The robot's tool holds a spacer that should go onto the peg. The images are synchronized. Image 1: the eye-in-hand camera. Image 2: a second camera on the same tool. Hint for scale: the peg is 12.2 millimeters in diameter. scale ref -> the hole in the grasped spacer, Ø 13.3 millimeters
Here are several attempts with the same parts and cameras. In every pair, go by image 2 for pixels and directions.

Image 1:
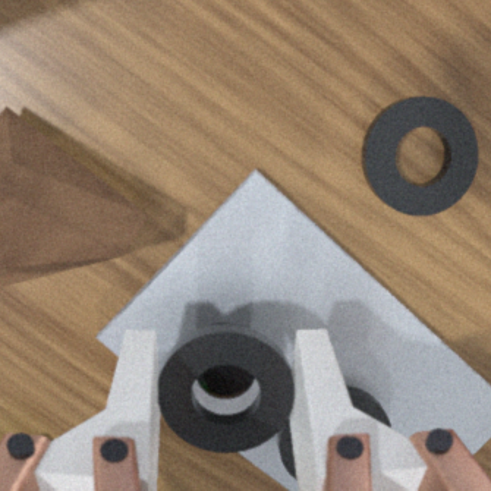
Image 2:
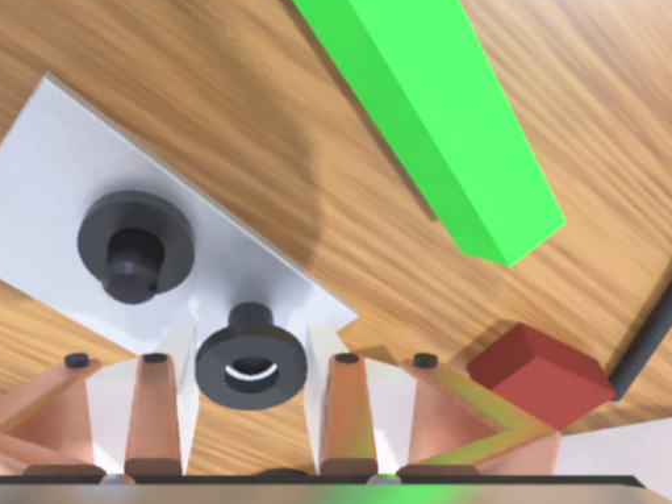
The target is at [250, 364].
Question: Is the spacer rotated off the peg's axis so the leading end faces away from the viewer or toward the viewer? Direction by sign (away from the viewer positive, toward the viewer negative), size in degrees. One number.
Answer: 1
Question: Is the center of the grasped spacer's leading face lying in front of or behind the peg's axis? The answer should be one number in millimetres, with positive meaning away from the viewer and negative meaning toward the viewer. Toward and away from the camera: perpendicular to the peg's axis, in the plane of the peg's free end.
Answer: -1.8
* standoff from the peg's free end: 0.7 mm

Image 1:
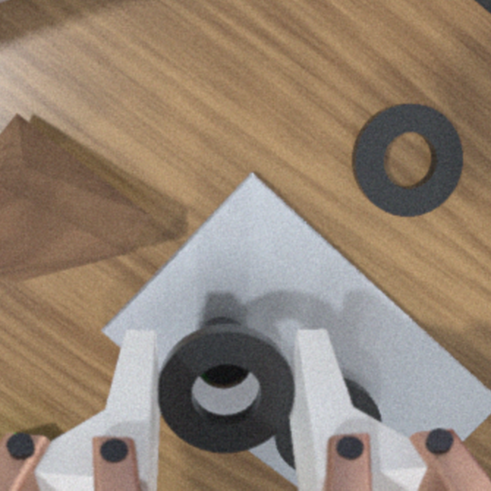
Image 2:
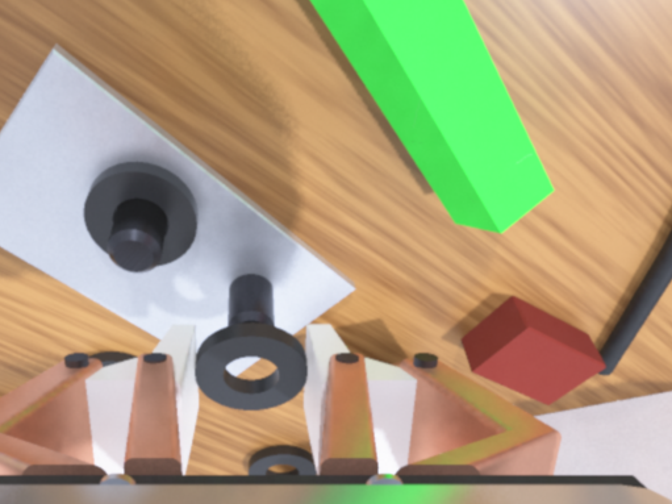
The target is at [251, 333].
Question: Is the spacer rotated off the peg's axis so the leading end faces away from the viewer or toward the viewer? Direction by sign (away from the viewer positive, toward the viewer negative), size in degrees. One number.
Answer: 0
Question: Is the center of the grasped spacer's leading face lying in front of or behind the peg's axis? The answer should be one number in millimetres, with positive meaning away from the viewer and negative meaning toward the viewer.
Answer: 0.0
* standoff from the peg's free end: 9.8 mm

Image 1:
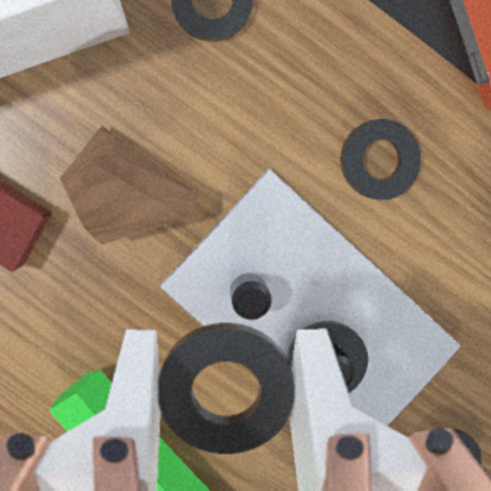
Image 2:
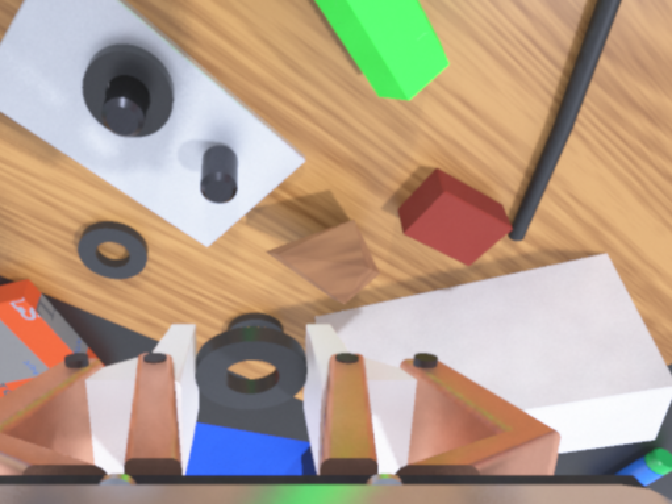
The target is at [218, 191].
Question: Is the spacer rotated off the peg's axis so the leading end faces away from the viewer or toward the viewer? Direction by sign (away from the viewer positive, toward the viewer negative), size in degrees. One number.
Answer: 2
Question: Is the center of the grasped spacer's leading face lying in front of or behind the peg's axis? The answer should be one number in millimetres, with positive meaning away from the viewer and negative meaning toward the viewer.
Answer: -3.0
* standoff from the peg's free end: 69.3 mm

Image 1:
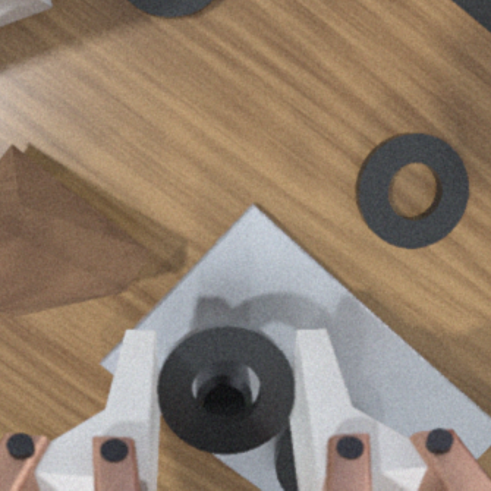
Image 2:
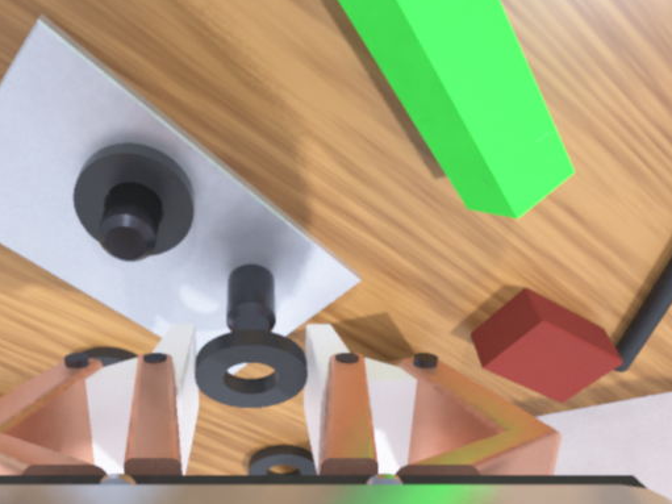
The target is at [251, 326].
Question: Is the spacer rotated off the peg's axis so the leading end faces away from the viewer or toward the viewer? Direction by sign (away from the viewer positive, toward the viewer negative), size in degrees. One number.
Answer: -7
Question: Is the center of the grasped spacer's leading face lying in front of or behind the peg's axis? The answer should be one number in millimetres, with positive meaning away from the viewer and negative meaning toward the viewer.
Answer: 6.9
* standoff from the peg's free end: 5.7 mm

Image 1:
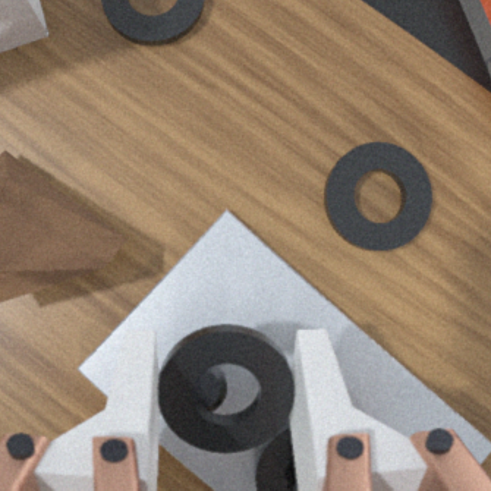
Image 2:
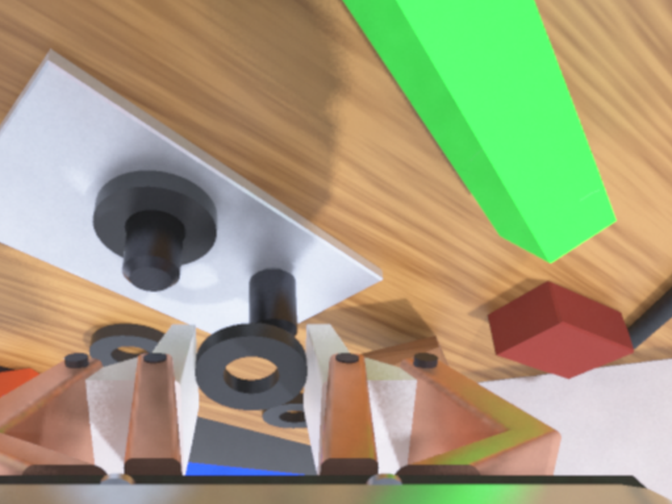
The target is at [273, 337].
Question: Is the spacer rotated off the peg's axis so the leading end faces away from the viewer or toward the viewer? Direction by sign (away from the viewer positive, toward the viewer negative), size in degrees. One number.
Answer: 15
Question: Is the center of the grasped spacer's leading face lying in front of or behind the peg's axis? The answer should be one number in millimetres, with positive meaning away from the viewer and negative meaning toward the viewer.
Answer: 1.6
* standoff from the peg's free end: 5.8 mm

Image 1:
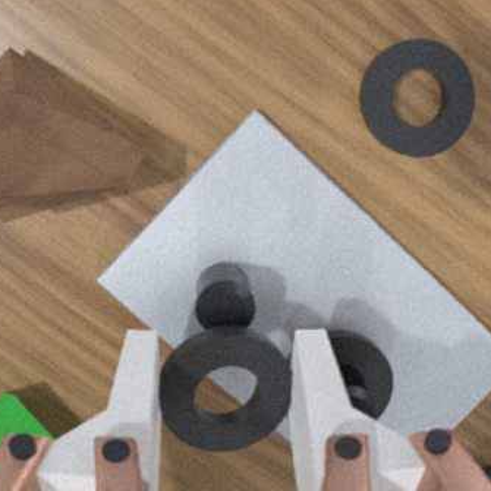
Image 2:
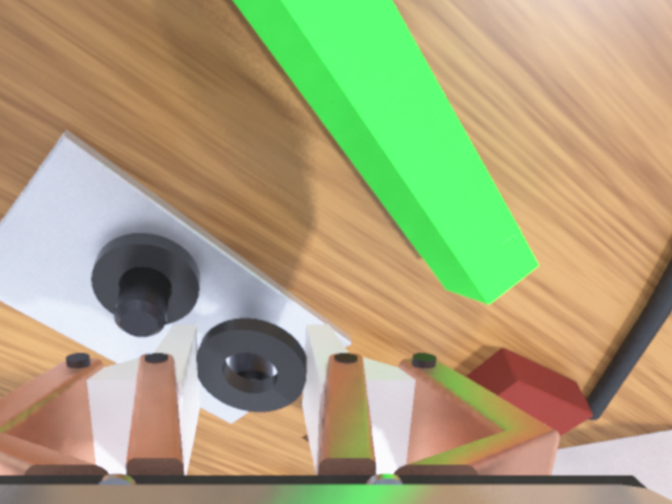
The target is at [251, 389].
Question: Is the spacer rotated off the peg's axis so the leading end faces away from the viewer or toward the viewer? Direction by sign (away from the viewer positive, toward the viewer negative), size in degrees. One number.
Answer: 5
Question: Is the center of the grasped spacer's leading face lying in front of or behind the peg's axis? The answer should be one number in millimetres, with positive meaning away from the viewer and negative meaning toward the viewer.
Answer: -14.8
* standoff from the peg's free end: 3.0 mm
